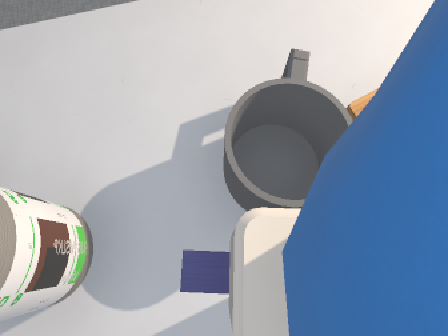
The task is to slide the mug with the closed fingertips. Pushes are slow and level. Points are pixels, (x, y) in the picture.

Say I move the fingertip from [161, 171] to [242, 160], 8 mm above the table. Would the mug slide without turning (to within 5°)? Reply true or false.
true
